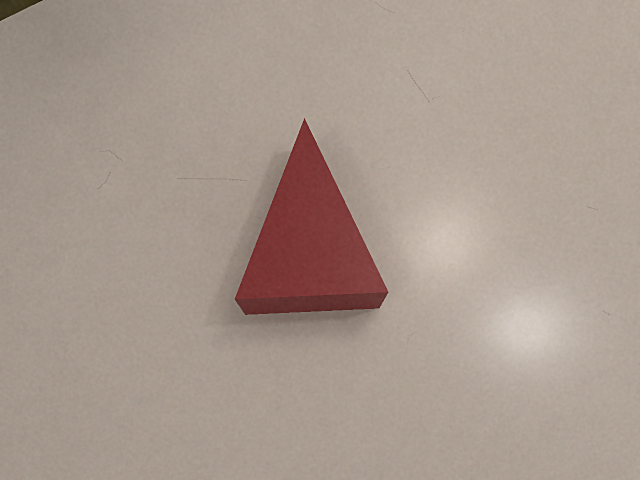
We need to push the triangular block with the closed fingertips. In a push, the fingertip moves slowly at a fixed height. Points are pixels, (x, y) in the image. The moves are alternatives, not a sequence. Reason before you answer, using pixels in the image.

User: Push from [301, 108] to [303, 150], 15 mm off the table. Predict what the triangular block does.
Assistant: Center of mass: [309, 239]
Looking along the push, its line passes 1 mm right of the center of mass.
That leaves almost no lever to turn it.
Answer: It slides along with almost no turn.

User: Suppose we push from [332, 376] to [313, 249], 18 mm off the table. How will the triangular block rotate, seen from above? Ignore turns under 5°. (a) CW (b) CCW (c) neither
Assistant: Center of mass: [309, 239]
Looking along the push, its line passes 1 mm right of the center of mass.
That leaves almost no lever to turn it.
Answer: c

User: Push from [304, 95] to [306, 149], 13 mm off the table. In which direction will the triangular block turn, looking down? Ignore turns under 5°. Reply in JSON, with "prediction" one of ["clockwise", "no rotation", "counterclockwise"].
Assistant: Center of mass: [309, 239]
The line of the push goes through the center of mass.
That leaves almost no lever to turn it.
Answer: {"prediction": "no rotation"}
